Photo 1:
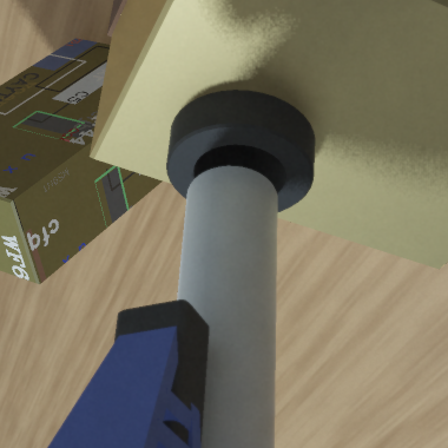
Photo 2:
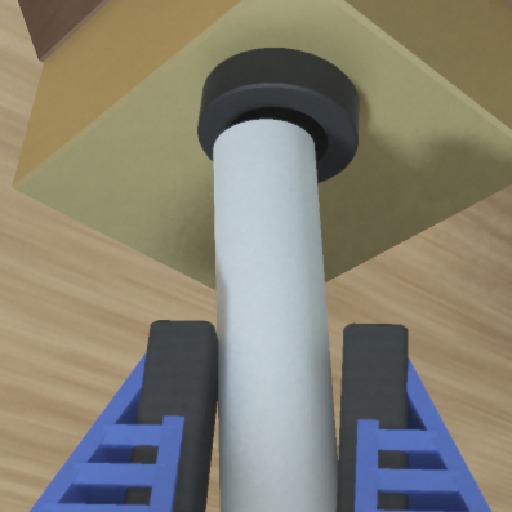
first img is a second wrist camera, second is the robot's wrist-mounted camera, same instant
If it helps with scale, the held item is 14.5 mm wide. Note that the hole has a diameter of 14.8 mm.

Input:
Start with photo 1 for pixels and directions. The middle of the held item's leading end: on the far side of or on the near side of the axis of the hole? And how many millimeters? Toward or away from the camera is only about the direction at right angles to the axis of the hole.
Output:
far side, 2.2 mm
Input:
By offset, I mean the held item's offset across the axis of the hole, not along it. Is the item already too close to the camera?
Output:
No
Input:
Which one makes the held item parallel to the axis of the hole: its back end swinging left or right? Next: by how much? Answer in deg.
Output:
left, 1°
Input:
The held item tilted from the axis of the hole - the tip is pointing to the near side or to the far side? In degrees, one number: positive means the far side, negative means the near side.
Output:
7
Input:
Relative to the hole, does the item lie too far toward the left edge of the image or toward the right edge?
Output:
It lies too far toward the left edge.
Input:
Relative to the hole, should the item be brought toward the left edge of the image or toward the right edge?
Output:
It should be brought toward the right edge.
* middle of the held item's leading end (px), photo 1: [232, 199]
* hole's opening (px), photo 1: [240, 175]
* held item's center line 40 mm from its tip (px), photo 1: [220, 413]
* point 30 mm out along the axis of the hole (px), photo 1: [226, 339]
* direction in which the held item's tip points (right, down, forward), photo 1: [0.01, -0.78, 0.63]
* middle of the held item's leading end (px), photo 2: [264, 150]
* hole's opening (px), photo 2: [277, 140]
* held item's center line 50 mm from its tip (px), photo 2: [280, 488]
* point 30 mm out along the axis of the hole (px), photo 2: [262, 316]
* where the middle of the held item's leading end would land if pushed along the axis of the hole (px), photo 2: [266, 132]
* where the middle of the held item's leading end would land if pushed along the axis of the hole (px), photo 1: [233, 183]
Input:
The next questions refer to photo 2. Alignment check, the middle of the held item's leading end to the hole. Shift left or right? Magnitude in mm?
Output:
right, 1.8 mm
